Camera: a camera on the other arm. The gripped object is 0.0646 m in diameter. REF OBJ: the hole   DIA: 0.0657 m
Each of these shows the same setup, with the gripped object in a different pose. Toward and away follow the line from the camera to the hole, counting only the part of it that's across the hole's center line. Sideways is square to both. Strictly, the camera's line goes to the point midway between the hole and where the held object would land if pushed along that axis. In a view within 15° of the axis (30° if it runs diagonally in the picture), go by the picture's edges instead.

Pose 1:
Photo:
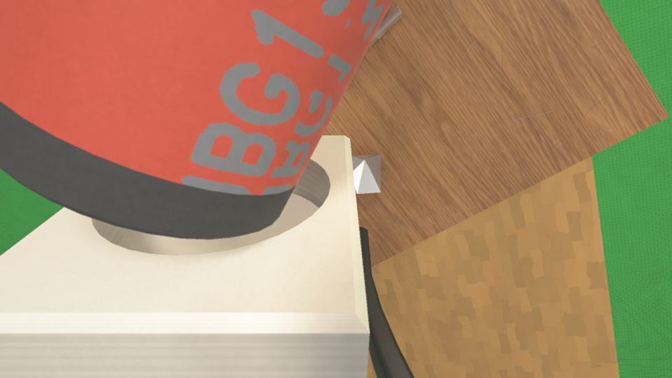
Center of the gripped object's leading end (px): (155, 160)
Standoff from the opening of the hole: 14.9 mm

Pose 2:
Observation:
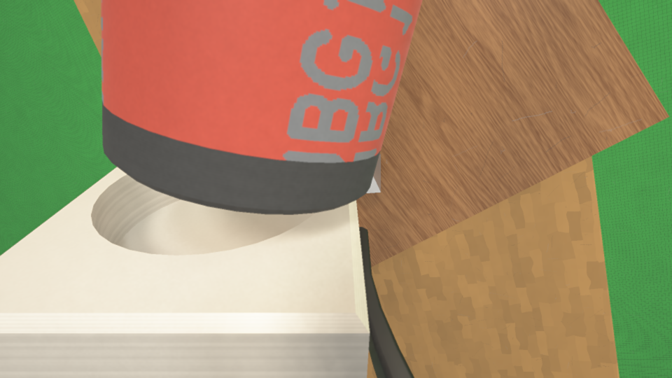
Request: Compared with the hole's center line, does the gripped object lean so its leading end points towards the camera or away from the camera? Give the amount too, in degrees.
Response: 3° towards
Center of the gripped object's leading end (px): (249, 160)
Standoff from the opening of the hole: 11.6 mm

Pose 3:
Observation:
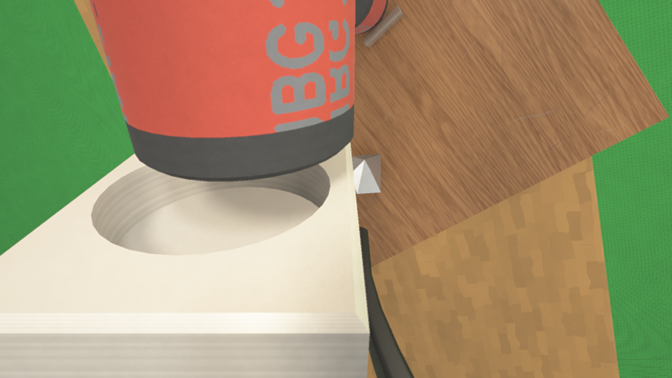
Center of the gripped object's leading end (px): (251, 138)
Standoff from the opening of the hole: 10.6 mm

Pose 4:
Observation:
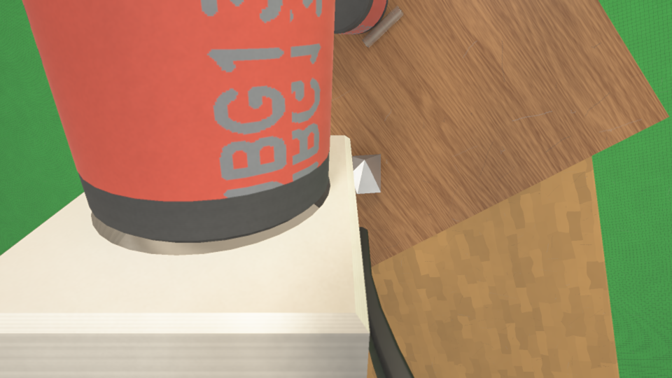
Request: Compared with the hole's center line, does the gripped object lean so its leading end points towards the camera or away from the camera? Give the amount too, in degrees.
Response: 1° away
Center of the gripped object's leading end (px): (219, 181)
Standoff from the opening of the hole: 1.4 mm

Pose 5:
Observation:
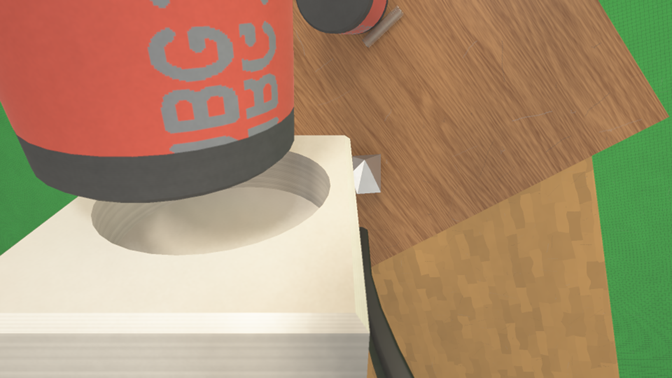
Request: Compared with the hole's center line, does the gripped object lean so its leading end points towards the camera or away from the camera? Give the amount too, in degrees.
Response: 5° away
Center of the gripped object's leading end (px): (178, 142)
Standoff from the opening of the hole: 13.9 mm

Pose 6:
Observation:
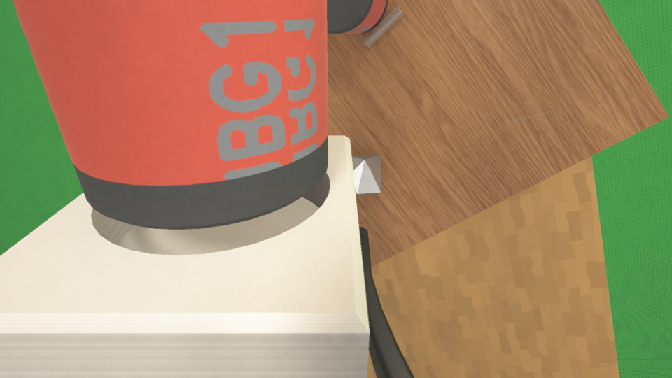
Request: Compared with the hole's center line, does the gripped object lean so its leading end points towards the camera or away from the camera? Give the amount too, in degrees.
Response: 0°
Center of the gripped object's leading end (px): (217, 170)
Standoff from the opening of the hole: 4.9 mm
